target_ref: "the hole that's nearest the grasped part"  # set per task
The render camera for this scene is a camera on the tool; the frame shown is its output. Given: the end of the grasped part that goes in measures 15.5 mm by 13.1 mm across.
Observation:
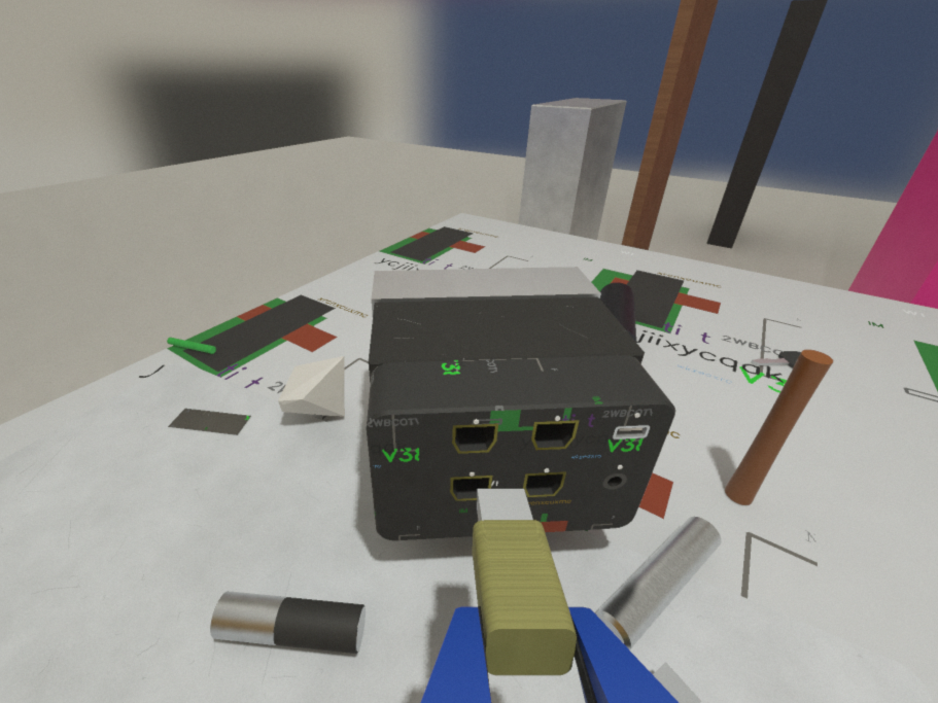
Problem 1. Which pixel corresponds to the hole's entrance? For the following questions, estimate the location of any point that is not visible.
(474, 439)
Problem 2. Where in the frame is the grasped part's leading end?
(499, 504)
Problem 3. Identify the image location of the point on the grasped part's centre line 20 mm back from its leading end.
(509, 552)
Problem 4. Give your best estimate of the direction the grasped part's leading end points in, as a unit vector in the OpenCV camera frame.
[0.00, -0.33, 0.95]
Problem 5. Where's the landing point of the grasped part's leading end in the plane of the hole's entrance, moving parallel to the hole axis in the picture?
(483, 434)
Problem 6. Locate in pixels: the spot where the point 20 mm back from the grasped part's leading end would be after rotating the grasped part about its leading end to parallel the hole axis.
(512, 562)
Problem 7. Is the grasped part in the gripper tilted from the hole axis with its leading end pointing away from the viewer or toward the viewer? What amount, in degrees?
12.9 degrees away
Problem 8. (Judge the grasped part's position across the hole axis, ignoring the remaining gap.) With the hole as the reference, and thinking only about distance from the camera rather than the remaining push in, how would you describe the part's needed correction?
Further from the camera
